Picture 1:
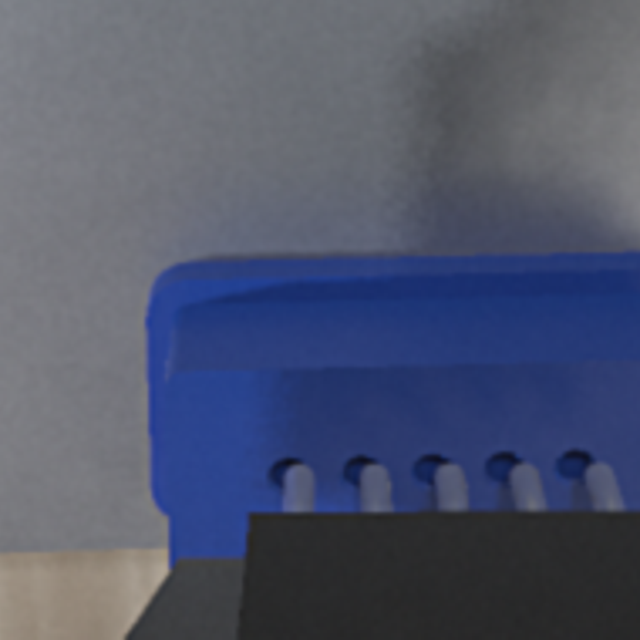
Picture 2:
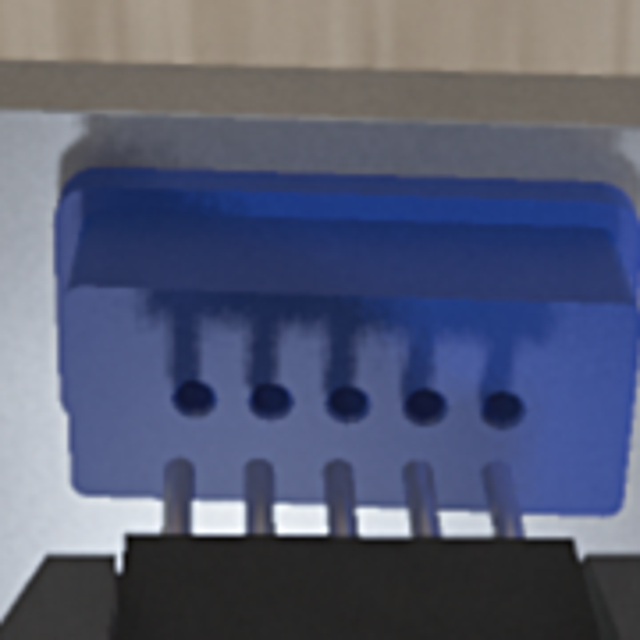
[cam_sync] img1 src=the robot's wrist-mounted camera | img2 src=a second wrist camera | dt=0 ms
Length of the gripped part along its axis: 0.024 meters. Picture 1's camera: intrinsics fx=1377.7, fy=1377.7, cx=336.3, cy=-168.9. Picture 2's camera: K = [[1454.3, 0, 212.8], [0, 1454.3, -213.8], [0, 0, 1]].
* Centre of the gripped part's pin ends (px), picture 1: (449, 477)
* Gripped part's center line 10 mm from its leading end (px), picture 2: (349, 608)
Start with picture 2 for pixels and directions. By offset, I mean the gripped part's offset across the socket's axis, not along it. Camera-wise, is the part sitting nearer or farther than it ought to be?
farther
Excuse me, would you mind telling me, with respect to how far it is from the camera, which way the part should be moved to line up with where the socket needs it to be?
Nearer the camera
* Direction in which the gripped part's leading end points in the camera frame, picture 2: [0.01, -0.36, 0.93]
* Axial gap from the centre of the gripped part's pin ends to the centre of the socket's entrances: 3 mm
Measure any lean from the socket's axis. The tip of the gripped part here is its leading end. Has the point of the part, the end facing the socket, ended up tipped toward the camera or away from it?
Toward the camera
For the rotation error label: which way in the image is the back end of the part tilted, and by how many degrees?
Right, 2°
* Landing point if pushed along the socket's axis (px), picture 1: (443, 444)
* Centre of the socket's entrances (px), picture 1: (432, 472)
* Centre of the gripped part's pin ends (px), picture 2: (337, 470)
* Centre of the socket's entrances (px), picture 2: (347, 404)
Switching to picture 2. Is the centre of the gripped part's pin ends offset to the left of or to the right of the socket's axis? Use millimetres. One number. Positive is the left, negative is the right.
1
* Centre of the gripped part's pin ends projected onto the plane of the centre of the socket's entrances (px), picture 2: (336, 432)
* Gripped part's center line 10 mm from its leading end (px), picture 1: (464, 581)
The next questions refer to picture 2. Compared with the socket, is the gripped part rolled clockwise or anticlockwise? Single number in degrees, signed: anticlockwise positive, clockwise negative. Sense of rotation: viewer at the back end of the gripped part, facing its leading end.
0
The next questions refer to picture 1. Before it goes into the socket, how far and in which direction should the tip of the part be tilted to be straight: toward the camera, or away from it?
3° toward the camera
